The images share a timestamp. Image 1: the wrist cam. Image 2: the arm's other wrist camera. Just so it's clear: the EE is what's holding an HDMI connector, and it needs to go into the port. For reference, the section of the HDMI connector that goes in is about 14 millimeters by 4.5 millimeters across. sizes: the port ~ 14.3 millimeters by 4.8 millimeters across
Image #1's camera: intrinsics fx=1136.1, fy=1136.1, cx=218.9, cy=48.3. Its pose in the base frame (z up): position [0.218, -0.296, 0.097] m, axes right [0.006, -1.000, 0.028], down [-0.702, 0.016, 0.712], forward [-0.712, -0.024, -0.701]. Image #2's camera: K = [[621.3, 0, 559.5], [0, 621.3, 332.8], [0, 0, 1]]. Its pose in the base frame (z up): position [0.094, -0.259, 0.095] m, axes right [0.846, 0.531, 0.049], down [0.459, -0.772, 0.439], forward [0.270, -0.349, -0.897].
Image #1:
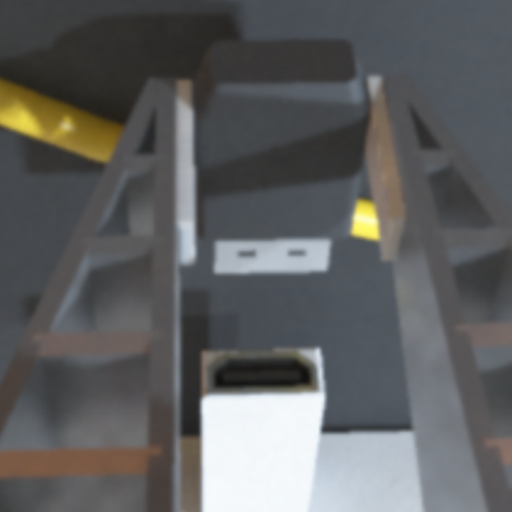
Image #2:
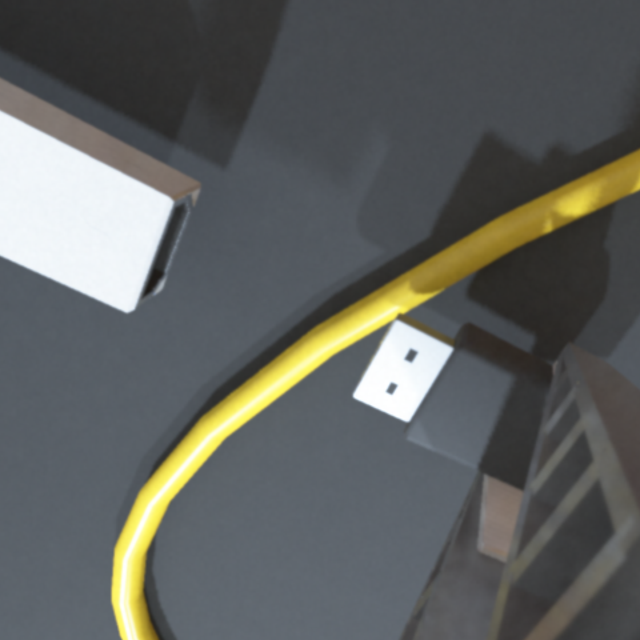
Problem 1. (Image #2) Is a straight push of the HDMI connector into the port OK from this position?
Yes. It's lined up and straight, so push it straight in.
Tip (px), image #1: [269, 258]
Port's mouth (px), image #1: [262, 372]
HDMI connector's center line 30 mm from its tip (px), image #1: [280, 97]
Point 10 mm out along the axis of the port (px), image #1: [264, 336]
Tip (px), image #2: [376, 351]
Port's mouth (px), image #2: [167, 248]
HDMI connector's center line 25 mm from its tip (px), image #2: [527, 424]
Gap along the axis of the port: 29.3 mm
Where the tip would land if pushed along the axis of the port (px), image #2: [166, 248]
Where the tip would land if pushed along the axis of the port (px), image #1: [262, 373]
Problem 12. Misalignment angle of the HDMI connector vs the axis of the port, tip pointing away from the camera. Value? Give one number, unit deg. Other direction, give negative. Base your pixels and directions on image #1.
-1
